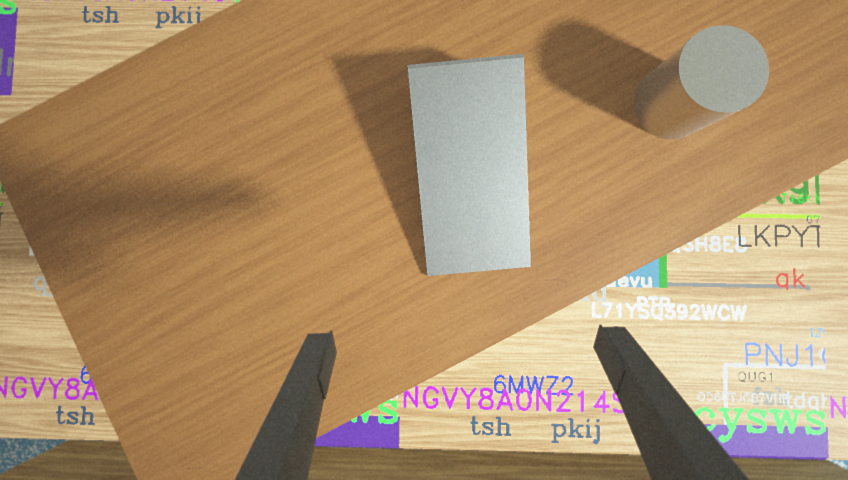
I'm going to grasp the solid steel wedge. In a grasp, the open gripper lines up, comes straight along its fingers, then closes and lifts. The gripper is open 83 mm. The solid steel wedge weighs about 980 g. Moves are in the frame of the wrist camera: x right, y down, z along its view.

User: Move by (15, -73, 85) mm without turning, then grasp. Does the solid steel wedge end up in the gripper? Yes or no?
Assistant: No
